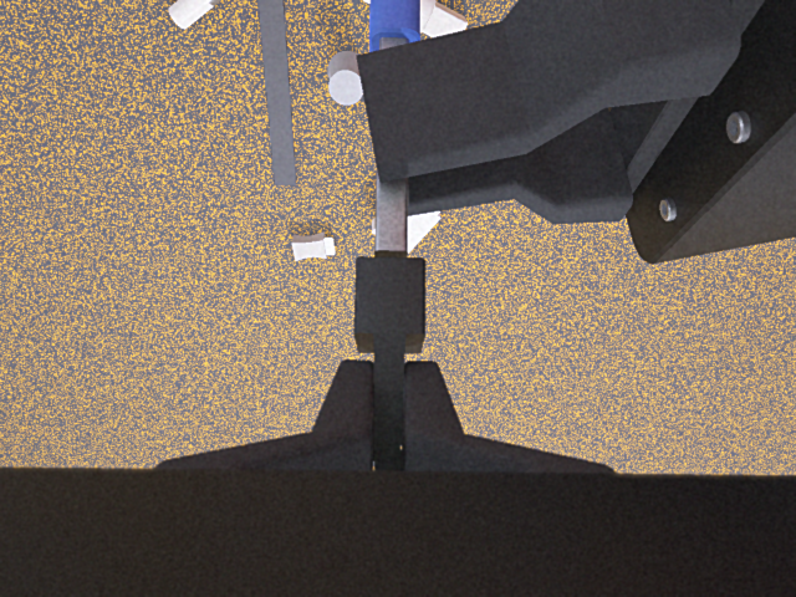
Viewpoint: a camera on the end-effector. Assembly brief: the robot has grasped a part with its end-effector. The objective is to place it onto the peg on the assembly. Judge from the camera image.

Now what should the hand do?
It's lined up and straight, so guide it straight on.

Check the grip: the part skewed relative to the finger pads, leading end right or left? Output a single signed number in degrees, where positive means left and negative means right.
0

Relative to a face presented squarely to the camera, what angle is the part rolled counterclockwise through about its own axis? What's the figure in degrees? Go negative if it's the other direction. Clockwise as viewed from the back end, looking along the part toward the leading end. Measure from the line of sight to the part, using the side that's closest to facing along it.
0

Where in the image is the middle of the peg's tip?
(390, 260)

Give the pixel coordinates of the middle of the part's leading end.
(390, 272)

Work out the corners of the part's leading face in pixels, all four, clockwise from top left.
(355, 255), (426, 257), (421, 286), (359, 285)

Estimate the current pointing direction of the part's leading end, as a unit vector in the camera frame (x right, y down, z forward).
[0.01, -0.97, 0.25]

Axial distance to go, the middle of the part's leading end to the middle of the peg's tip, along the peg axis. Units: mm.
2.3 mm

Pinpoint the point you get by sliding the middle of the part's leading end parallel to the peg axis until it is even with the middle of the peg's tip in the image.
(390, 260)
